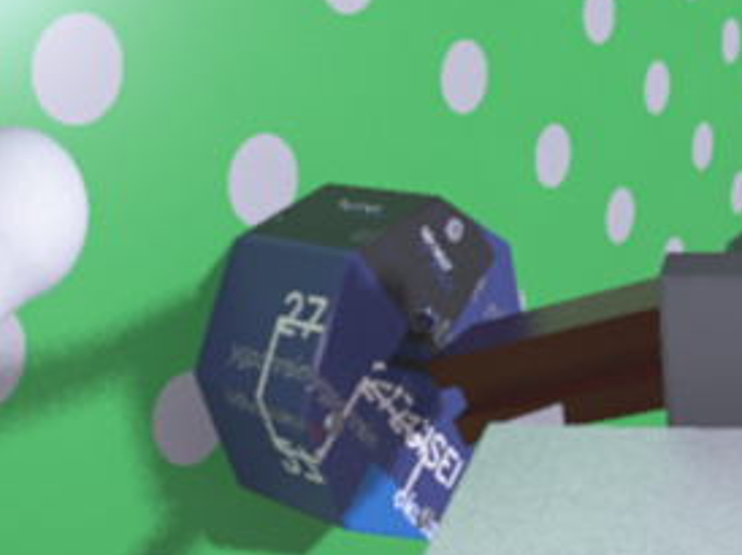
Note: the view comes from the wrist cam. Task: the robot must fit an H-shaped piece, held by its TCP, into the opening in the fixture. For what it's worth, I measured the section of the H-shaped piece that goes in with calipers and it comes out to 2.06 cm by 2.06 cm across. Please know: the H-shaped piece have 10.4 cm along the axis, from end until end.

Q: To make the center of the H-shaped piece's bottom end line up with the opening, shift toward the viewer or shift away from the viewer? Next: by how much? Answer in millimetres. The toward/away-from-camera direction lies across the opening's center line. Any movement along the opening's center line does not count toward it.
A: 0.6 mm away

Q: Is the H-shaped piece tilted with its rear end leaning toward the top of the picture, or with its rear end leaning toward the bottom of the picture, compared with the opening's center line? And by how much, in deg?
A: 20.4° up

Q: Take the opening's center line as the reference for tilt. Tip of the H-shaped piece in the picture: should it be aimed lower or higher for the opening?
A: higher

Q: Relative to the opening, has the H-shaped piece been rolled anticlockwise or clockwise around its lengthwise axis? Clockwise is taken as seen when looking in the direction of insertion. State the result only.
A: clockwise

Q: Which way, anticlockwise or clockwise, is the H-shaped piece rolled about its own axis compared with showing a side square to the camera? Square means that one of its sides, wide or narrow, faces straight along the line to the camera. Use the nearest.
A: anticlockwise

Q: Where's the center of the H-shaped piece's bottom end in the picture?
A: x=465, y=384

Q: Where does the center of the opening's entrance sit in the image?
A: x=422, y=369

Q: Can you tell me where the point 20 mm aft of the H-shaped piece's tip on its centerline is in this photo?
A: x=540, y=368

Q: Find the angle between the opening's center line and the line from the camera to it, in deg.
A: 51.5

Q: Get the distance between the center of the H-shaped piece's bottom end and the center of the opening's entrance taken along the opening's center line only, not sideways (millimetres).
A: 13.6

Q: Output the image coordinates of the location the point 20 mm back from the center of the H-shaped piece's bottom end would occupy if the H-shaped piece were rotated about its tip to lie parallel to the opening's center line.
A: x=540, y=402

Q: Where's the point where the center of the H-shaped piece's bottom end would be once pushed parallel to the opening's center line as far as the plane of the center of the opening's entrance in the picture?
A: x=419, y=373

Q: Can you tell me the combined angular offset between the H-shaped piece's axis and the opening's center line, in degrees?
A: 20.7
